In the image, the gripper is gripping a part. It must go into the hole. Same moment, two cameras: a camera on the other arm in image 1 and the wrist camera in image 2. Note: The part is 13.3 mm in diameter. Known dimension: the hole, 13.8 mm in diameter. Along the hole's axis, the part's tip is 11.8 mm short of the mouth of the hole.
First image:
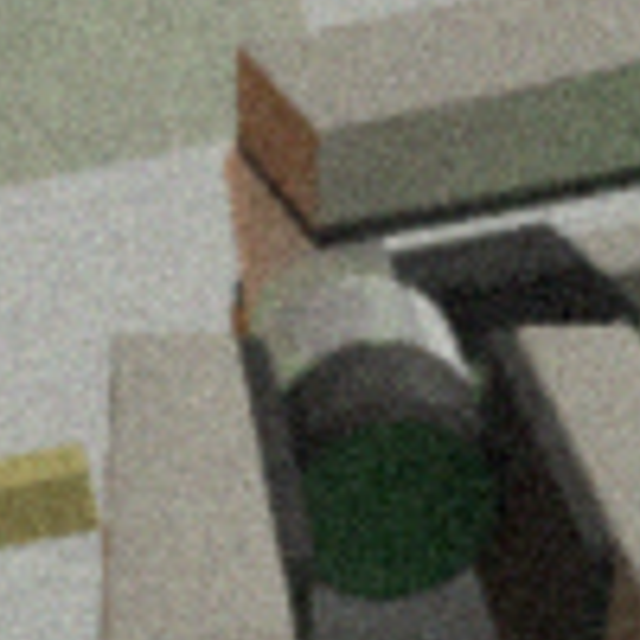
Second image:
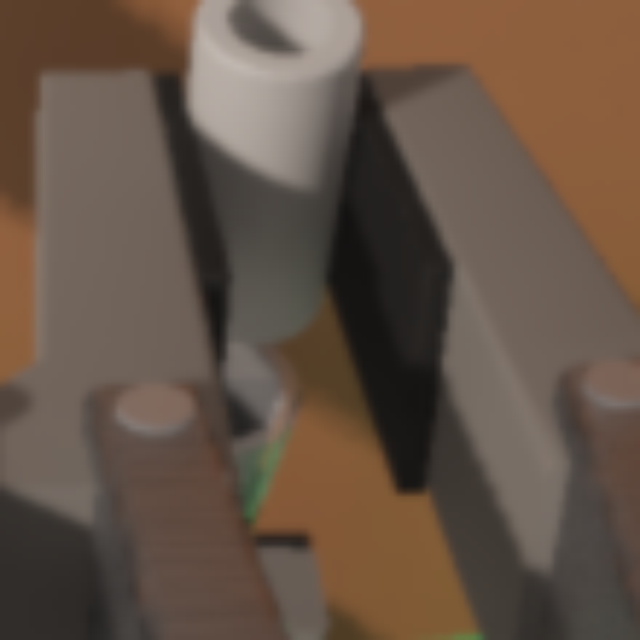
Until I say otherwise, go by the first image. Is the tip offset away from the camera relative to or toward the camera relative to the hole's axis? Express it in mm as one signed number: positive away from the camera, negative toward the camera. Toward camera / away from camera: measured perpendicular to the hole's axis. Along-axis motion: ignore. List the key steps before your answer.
The first image: tip at [326, 322], hole at [351, 371]
The second image: tip at [246, 289], hole at [208, 382]
Let g be the gap along the axis, d the offset away from the first image's camera, and s the offset to the right in the first image
s ≈ -0.8 mm
In the first image it looks 4.7 mm out along the axis: 0.44 g - 0.9 d = 4.7
In the second image it looks 8.7 mm out along the axis: 0.69 g + 0.03 d - 0.72 s = 8.7
Solving: g = 11.8 mm, d = 0.5 mm
Final answer: 0.5
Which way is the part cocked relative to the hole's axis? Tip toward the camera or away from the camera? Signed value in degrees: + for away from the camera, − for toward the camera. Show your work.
Tip at [326, 322]
10 mm back along its center line: [314, 265]
If it were straight, that would be at [313, 278]
The difference has a component of 12.6 px toward the camera
At about 10.06 px/mm, that's 12.6 / 10.06 = 1.3 mm
Its back end leans asin(1.3 / 10) = 7° that way, so its tip points away from the camera
Final answer: 7
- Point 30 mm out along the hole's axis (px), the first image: [309, 237]
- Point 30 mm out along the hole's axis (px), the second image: [288, 138]
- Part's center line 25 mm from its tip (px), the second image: [275, 69]
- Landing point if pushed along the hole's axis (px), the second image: [216, 377]
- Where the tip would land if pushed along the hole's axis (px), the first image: [343, 379]
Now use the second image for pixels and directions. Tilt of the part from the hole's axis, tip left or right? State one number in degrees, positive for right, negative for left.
7
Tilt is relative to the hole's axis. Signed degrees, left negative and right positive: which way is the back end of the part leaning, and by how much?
-7°
